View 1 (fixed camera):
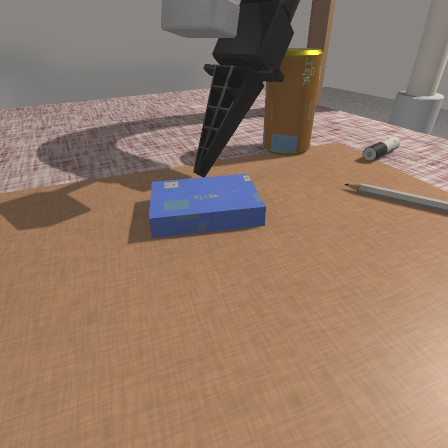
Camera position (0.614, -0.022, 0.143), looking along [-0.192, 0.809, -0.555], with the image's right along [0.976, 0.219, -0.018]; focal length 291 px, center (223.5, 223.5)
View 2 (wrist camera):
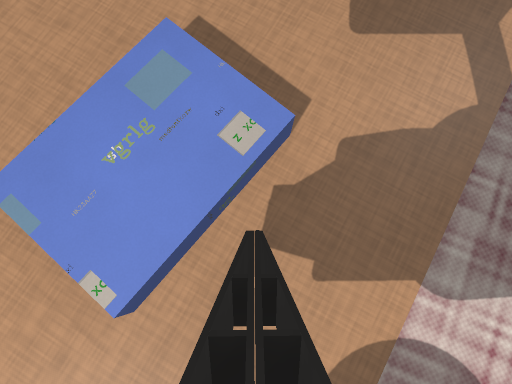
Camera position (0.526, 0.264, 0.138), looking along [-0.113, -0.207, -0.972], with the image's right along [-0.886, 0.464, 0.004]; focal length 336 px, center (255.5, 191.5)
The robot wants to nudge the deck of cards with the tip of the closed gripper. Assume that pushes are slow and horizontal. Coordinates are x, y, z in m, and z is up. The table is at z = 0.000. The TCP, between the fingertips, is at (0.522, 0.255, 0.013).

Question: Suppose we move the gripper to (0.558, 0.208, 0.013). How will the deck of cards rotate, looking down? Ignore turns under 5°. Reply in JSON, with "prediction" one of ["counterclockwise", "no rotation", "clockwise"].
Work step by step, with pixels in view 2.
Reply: The push goes from (254, 246) to (114, 181).
In view 2, it goes mostly left.
The center of mass is at (150, 159). Projected to the push's height, it's at (147, 156).
The push's line passes below the center of mass.
Pushing left, below the center of mass, turns it clockwise.
Answer: {"prediction": "clockwise"}
